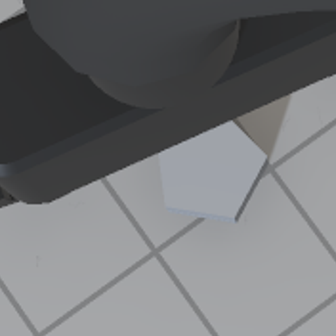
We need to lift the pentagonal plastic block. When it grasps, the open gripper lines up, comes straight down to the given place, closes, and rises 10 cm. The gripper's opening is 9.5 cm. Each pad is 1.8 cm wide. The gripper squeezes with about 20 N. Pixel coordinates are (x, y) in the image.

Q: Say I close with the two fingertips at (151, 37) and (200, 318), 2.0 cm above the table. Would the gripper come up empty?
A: Yes
